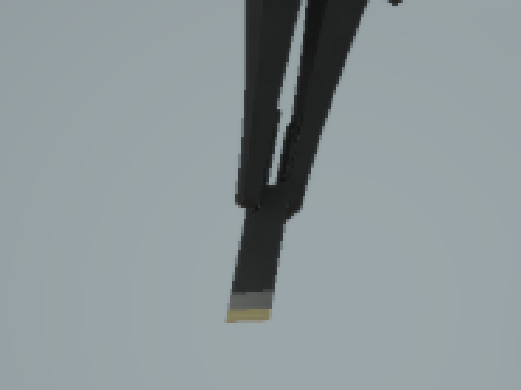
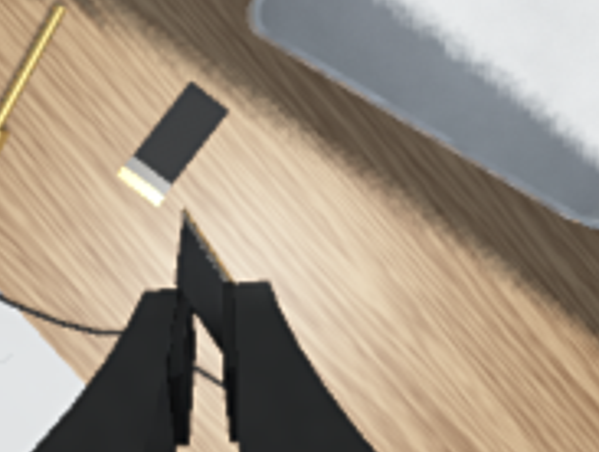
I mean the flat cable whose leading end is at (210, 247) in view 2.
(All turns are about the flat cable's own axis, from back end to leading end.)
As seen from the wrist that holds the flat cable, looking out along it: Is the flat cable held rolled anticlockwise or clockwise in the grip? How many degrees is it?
27° anticlockwise
